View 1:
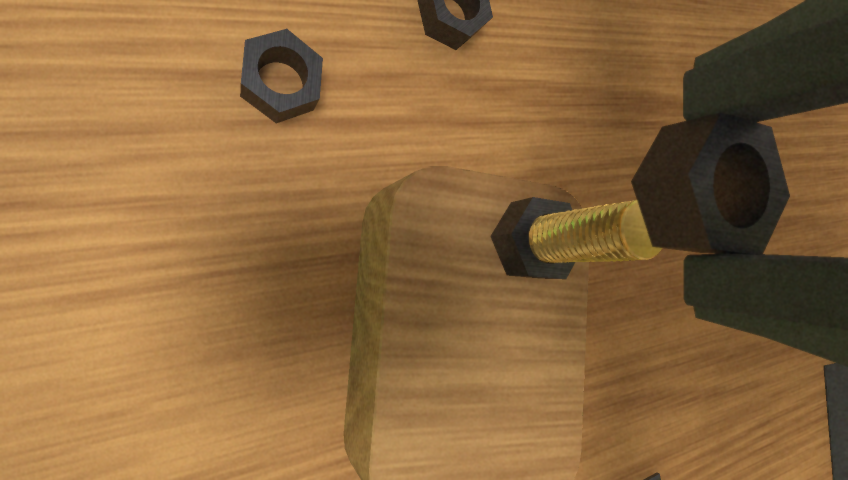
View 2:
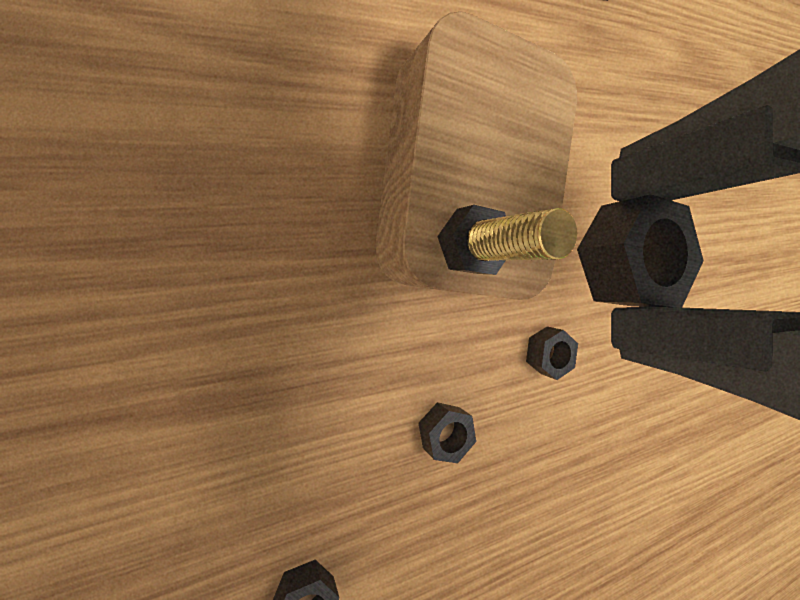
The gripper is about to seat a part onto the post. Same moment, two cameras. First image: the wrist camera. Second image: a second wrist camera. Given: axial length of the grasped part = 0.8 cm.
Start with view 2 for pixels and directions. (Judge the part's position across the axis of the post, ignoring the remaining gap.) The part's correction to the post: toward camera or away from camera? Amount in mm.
Toward camera, 3.2 mm.
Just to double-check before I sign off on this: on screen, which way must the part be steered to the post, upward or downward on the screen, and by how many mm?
Upward, 4.7 mm
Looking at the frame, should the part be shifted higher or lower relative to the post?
Higher
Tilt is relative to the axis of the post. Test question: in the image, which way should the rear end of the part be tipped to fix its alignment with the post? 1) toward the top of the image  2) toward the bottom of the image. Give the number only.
2
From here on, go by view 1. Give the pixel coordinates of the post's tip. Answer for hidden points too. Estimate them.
x=645, y=229
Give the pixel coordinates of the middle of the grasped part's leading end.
x=680, y=191
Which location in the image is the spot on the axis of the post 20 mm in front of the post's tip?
x=783, y=215
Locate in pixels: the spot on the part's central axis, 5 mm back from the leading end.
x=714, y=188
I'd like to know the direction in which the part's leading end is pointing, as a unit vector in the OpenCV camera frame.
[-0.39, -0.01, 0.92]
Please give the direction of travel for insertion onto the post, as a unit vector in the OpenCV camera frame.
[-0.39, 0.06, 0.92]
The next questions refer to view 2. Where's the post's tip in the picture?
x=559, y=233
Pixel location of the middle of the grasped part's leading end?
x=615, y=257
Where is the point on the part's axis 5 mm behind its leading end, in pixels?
x=643, y=254
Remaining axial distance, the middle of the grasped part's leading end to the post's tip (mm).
9.3 mm
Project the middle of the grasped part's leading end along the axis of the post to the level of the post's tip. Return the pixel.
x=572, y=257
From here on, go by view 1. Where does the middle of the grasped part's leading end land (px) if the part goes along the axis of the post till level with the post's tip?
x=626, y=200
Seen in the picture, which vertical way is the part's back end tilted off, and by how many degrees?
Down, 4°
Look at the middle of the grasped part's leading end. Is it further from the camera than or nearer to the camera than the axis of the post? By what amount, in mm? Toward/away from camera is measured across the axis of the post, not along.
nearer, 3.0 mm
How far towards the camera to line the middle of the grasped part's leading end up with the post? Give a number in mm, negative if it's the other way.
-3.0
